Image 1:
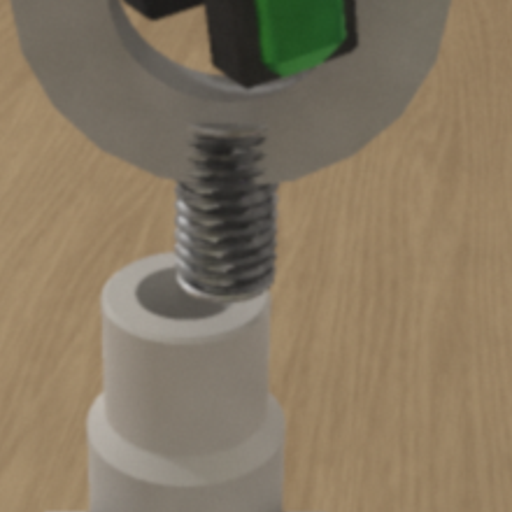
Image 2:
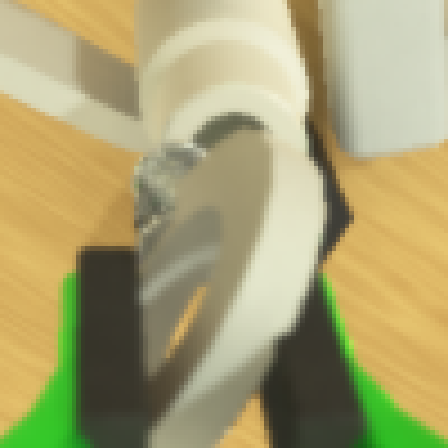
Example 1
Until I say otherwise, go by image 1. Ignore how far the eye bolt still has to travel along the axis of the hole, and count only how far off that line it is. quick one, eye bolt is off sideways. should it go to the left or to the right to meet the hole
to the left

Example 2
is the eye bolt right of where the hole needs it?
yes

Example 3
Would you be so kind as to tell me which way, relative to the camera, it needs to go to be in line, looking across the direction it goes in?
Away from the camera

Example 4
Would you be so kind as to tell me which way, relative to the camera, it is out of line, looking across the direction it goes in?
Toward the camera

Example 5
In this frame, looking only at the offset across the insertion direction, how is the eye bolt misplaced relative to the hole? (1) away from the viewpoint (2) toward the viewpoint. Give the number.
2
